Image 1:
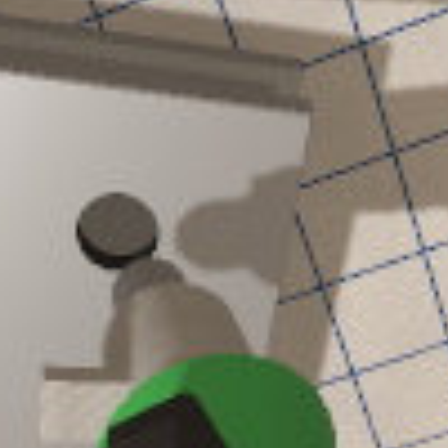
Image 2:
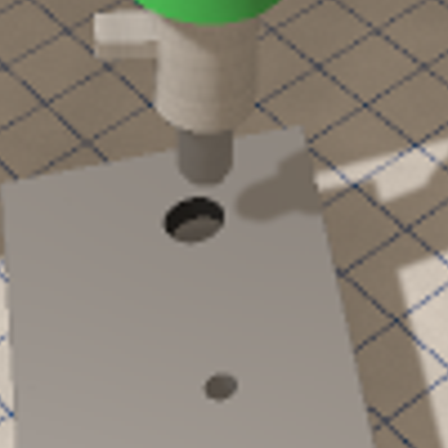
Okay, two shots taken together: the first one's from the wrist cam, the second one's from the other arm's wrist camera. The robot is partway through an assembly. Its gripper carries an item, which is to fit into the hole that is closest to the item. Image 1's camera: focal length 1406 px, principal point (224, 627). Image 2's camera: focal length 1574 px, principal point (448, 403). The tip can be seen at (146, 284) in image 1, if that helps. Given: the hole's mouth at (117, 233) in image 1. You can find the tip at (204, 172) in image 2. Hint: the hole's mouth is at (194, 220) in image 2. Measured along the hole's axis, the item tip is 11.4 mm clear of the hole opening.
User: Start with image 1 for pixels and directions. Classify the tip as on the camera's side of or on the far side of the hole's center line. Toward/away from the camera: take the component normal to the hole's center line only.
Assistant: Far side
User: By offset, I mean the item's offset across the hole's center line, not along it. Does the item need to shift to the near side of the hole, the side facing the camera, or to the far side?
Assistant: near
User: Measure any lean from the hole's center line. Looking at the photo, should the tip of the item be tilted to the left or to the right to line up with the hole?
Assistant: To the right.
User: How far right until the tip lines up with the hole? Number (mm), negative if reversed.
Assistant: -3.7
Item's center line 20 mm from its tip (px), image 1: (178, 367)
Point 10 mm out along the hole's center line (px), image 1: (115, 268)
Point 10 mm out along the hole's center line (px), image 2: (182, 178)
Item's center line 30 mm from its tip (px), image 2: (205, 22)
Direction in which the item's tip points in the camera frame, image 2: [-0.12, 0.62, 0.78]
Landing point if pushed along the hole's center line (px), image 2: (217, 219)
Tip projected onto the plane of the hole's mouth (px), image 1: (147, 244)
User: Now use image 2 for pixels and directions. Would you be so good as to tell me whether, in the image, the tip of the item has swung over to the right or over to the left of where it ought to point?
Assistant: It has swung 11° over to the left.
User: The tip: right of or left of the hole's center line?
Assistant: Right
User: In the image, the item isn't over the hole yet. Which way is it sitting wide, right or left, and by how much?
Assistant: Right, 3.7 mm
